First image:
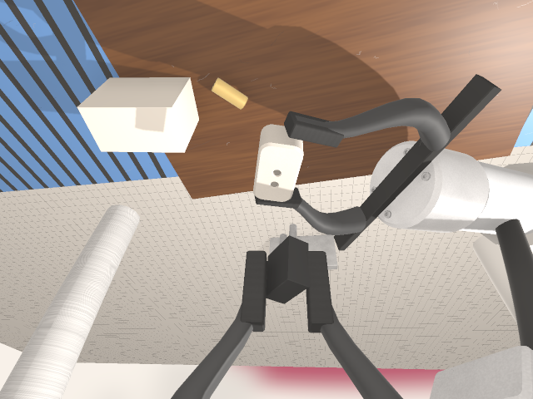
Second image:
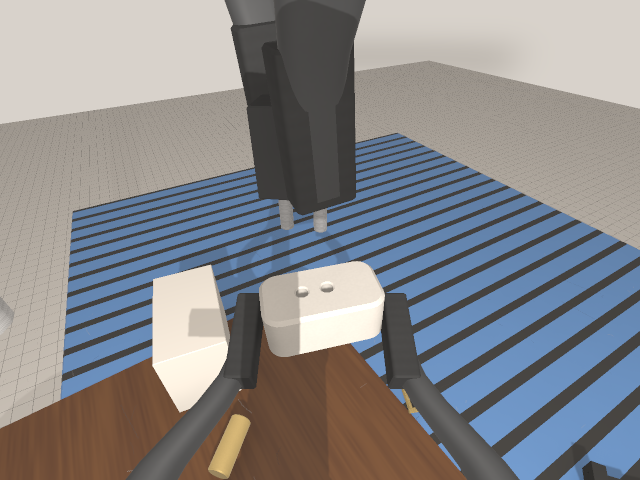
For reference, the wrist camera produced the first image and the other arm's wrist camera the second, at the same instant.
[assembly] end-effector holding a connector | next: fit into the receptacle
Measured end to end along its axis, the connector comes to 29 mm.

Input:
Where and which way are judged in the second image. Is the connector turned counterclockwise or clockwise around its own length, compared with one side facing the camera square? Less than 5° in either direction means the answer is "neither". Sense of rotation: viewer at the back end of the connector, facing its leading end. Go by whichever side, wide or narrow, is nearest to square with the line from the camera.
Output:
clockwise
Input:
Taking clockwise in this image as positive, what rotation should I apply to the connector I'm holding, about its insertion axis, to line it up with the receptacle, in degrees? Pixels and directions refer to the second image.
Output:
-21°
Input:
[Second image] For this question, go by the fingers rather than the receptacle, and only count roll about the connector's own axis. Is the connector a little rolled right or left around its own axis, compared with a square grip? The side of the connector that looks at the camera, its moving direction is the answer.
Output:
left
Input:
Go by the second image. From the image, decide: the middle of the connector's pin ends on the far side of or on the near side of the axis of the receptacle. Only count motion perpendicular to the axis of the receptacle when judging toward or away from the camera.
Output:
near side
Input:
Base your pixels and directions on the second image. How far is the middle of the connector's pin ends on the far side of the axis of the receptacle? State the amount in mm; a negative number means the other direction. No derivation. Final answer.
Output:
-7.3
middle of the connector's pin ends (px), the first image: (288, 231)
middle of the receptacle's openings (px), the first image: (275, 179)
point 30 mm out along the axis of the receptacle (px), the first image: (272, 227)
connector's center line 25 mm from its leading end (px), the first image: (286, 283)
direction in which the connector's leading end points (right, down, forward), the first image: [0.08, -0.70, 0.71]
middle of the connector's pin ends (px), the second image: (303, 227)
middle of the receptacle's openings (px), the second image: (314, 289)
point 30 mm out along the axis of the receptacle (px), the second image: (307, 207)
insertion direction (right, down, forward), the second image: [0.05, 0.78, 0.62]
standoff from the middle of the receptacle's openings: 29.3 mm
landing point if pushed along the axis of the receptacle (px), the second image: (311, 308)
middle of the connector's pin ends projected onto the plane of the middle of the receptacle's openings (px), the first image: (288, 184)
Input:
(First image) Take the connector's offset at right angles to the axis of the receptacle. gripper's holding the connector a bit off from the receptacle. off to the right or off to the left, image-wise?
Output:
to the right
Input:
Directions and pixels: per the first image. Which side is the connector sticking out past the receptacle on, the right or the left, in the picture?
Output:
right
